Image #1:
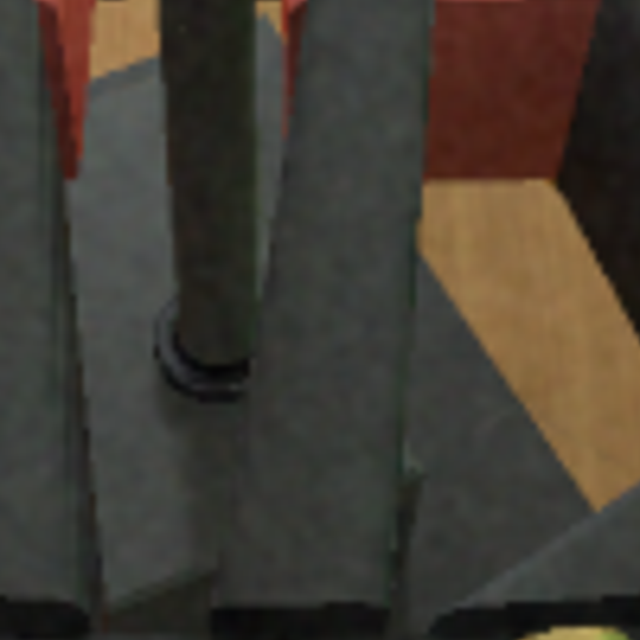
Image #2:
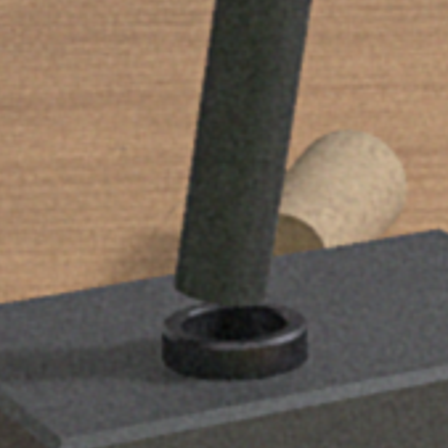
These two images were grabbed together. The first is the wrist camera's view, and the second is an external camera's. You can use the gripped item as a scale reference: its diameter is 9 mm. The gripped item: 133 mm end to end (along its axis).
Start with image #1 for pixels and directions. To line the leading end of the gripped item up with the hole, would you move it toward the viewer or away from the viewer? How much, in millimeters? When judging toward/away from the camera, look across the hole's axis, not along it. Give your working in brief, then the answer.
Image #1: tip at (219, 332), hole at (216, 335)
Image #2: tip at (219, 290), hole at (234, 321)
Let g be the gap along the axis, d the offset away from image #1's camera, and s the offset to the right in image #1
s ≈ 0.3 mm
In image #1 it looks 0.3 mm out along the axis: 0.45 g + 0.89 d = 0.3
In image #2 it looks 3.0 mm out along the axis: 0.95 g + 0.01 d - 0.32 s = 3.0
Solving: g = 3.3 mm, d = -1.3 mm
Final answer: away, 1.3 mm

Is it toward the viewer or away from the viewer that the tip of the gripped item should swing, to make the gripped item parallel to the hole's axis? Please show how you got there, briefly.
If it were straight, the gripped item would be seen about 27° from end-on
It's seen about 37° from end-on
Its top leans 37 - 27 = 10° away from the viewer, so its tip points toward the viewer
Final answer: away
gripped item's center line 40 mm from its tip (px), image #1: (209, 82)
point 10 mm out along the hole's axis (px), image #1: (215, 294)
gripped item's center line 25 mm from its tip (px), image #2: (257, 37)
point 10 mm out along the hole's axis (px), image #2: (231, 221)
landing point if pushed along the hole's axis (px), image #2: (220, 322)
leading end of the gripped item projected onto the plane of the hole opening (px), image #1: (219, 345)
